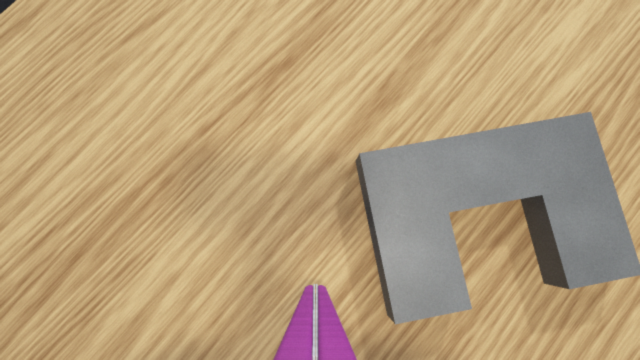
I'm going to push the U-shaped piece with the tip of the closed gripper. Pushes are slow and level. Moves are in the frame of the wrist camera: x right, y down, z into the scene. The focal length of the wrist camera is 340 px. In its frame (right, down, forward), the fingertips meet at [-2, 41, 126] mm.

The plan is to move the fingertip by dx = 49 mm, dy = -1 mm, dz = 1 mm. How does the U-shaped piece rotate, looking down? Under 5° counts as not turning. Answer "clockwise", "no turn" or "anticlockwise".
anticlockwise

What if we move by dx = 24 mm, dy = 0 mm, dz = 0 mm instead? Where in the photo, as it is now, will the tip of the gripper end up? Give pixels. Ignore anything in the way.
[379, 289]

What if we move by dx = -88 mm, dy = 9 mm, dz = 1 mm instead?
[81, 312]
